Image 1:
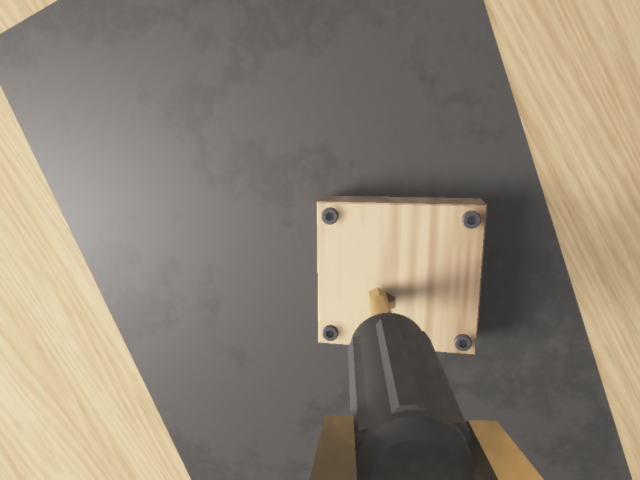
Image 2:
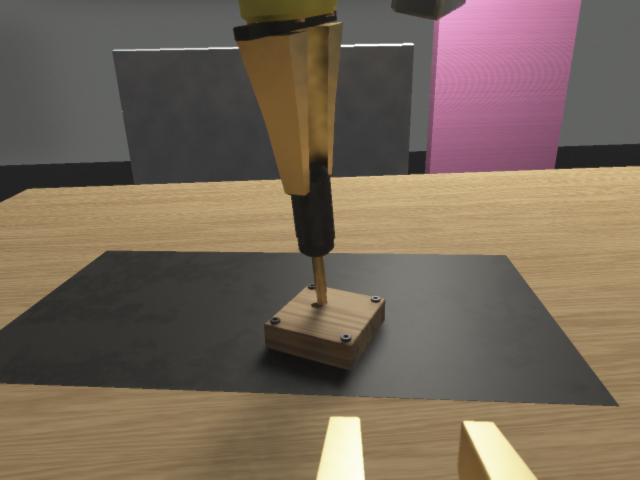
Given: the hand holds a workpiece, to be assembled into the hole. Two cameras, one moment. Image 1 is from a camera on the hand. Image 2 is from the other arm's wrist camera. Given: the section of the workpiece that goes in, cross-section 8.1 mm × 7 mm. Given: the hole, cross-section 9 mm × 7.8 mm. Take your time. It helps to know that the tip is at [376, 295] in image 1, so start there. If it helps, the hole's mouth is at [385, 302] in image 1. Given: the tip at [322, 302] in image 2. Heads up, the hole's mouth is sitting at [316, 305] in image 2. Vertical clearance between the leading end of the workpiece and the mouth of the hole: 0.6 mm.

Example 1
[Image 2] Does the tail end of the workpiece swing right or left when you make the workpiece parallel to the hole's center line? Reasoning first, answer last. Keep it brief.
Tip at [322, 302]
50 mm back along its center line: [315, 240]
If it were straight, that would be at [320, 236]
The difference has a component of 5.2 px left
At about 1.51 px/mm, that's 5.2 / 1.51 = 3.4 mm
Its tail end leans asin(3.4 / 50) = 4° that way, so its tip points right
So: right

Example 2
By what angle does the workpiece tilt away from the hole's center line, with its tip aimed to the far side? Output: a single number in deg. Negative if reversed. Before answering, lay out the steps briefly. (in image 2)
If it were straight, the workpiece would be seen about 61° from end-on
It's seen about 54° from end-on
Its tail end leans 61 - 54 = 7° to the near side, so its tip points to the far side
So: 7

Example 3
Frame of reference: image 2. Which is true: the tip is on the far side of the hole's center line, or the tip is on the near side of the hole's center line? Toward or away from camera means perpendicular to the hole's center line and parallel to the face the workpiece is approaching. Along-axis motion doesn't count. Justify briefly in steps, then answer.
Image 2: tip at [322, 302], hole at [316, 305]
Image 1: tip at [376, 295], hole at [385, 302]
Let g be the gap along the axis, d the offset away from image 2's camera, and s the offset to the right in image 2
s ≈ 4.0 mm
In image 2 it looks 1.5 mm out along the axis: 0.88 g + 0.48 d = 1.5
In image 1 it looks -3.9 mm across the axis (right is positive): -0.84 d - 0.53 s = -3.9
Solving: g = 0.5 mm, d = 2.1 mm
So: far side
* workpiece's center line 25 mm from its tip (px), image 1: [382, 321]
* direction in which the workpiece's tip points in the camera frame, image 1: [0.04, -0.24, 0.97]
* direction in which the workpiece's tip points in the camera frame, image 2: [0.09, 0.88, 0.47]
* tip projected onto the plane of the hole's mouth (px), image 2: [322, 303]
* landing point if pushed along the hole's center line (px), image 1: [376, 295]

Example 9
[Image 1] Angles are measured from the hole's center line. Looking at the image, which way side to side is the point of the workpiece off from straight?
Left
